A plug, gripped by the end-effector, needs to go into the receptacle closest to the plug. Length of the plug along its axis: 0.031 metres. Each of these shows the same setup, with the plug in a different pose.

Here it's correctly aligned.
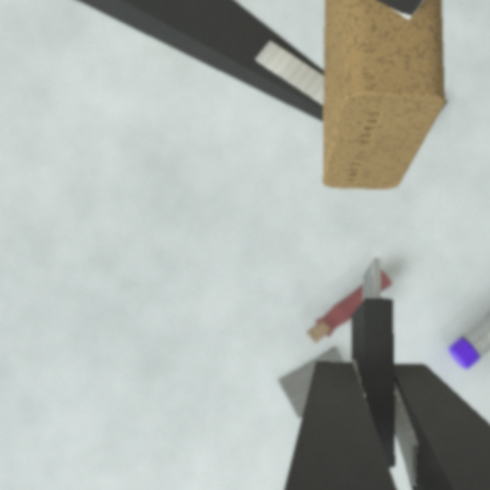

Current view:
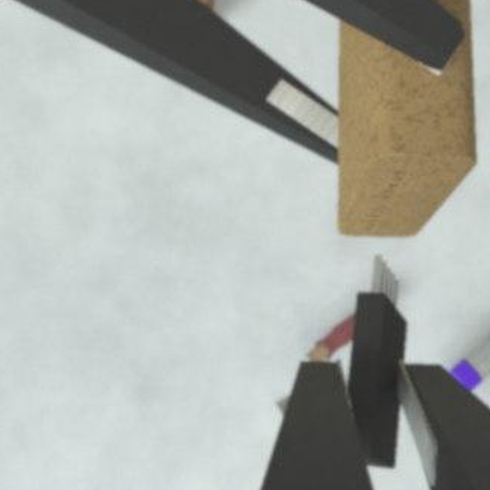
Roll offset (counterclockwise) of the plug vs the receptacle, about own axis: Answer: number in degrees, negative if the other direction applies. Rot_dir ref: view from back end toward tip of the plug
+21
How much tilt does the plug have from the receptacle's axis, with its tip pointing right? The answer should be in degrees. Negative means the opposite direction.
+6
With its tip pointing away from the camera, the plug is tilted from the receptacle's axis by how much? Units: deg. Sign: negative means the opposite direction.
+5
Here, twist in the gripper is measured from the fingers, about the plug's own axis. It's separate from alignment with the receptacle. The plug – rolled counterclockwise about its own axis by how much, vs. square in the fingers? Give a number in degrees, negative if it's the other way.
+20
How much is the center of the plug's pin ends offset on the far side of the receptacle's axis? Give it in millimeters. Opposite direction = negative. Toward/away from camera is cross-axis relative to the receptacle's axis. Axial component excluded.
+6

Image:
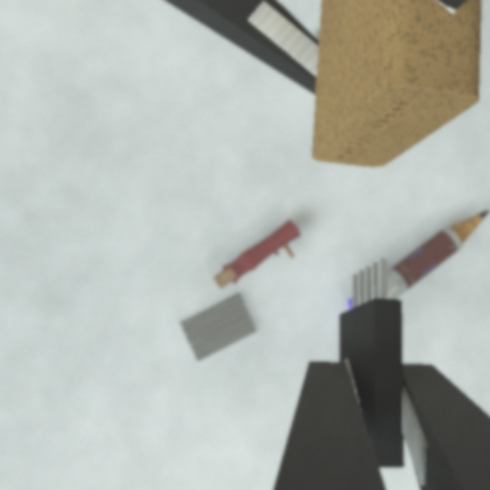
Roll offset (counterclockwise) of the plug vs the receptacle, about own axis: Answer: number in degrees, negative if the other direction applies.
-1
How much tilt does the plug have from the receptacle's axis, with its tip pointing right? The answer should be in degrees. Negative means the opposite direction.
-3
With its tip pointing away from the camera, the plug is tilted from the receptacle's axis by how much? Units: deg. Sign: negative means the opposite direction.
+4
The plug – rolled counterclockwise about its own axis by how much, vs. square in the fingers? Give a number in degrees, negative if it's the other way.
-11
